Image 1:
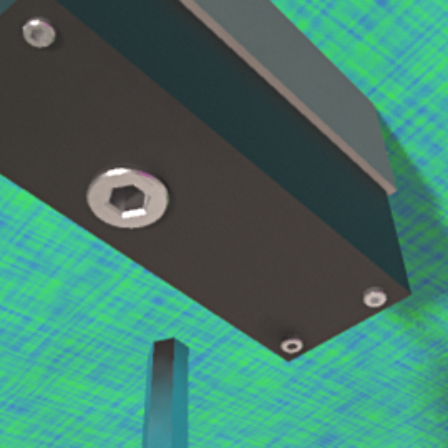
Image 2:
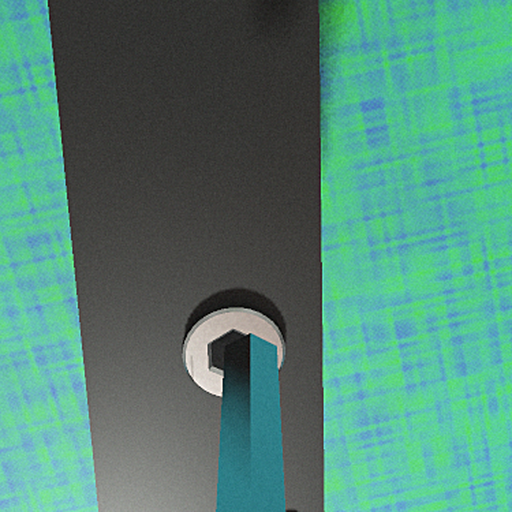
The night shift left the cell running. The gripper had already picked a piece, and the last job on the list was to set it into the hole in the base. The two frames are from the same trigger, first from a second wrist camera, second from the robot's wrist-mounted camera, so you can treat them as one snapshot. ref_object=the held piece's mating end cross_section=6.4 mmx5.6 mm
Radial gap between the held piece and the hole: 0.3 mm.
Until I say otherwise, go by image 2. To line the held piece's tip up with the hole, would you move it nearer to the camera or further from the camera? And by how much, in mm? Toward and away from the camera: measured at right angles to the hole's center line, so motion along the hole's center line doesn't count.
Further, 13 mm

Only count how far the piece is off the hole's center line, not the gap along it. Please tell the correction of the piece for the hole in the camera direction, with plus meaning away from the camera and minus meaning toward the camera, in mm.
+13 mm

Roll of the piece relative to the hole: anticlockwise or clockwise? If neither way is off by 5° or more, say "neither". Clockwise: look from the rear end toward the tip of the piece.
neither

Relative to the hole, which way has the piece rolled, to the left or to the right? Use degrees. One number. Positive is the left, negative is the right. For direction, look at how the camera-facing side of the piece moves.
-2

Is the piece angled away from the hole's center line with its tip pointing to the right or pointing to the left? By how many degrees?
Right, 4°

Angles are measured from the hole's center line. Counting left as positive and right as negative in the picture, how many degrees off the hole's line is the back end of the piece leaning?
4°

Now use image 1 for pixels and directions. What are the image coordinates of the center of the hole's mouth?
(127, 201)

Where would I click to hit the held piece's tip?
(168, 348)

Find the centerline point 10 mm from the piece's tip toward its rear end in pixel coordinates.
(166, 409)

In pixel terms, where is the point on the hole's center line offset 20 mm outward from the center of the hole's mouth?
(109, 299)

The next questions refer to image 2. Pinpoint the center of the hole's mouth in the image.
(234, 355)

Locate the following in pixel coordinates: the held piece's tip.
(250, 357)

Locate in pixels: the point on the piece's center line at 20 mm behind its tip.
(250, 492)

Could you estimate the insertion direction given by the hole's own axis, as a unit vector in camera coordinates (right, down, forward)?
[-0.08, -0.28, 0.96]

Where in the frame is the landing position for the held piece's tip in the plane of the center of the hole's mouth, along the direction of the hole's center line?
(238, 265)

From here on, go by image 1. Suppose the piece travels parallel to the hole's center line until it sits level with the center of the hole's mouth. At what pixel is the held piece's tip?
(178, 242)

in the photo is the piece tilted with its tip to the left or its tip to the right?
left

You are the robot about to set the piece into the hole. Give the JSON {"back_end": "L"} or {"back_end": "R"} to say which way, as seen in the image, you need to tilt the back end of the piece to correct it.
{"back_end": "L"}
